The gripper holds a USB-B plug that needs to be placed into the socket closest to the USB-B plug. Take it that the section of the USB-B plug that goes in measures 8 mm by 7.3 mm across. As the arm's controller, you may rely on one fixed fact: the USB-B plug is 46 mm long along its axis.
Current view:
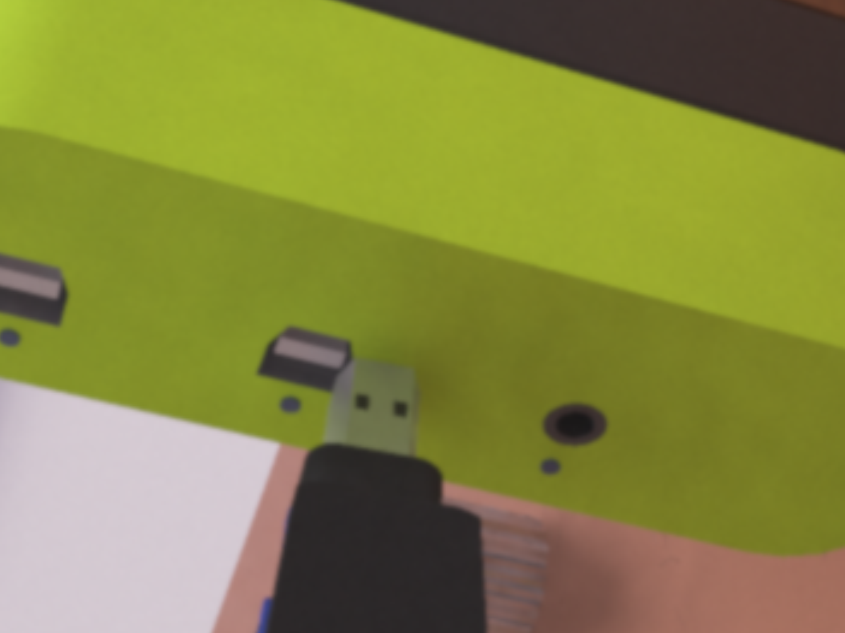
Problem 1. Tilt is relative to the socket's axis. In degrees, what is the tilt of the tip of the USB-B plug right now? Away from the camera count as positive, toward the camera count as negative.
+4°

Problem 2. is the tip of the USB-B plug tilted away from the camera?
yes

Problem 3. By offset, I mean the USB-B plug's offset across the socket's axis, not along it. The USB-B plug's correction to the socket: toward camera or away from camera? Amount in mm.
Toward camera, 2.4 mm.

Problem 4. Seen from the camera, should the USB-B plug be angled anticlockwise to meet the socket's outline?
No

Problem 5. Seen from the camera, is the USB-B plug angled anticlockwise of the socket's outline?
Yes

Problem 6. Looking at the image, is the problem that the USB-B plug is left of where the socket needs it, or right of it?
It's right of it.
